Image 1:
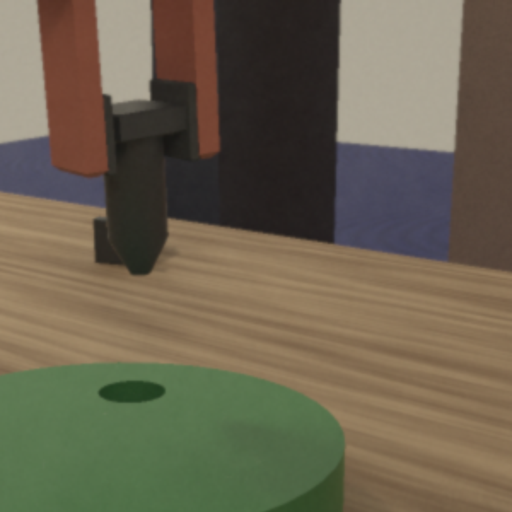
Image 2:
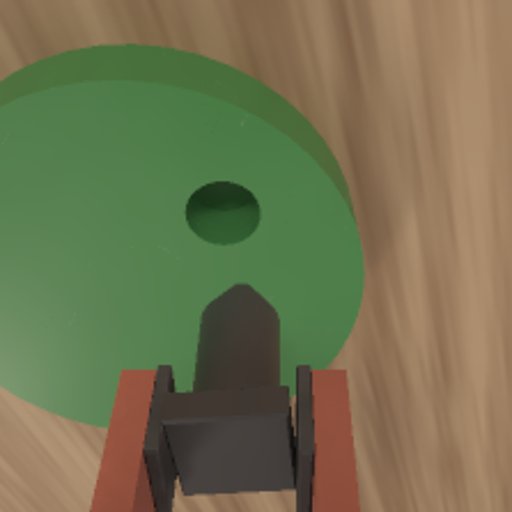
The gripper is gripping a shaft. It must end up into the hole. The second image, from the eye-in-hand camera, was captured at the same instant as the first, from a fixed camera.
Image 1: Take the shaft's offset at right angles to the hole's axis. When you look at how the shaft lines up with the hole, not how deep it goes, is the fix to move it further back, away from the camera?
No

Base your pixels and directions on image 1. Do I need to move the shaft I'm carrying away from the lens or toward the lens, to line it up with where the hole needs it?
I need to move it toward the lens.

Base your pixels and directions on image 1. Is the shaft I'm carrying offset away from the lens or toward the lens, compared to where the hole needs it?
It's offset away from the lens.

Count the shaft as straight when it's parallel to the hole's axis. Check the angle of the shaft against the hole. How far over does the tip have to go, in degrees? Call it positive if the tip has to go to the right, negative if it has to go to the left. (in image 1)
-2.1°

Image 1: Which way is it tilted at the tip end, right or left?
right

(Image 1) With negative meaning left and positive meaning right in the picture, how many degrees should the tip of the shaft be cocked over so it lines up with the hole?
-2.1°

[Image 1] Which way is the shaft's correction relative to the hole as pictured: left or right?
Left

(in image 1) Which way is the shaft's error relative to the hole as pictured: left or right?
Right
